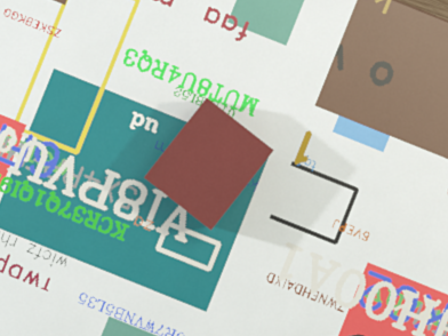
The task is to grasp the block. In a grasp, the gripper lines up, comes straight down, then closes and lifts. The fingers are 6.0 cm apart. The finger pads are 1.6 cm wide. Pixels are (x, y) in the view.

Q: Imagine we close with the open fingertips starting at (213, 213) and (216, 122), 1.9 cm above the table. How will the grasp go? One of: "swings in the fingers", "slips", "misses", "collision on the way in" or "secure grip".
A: collision on the way in
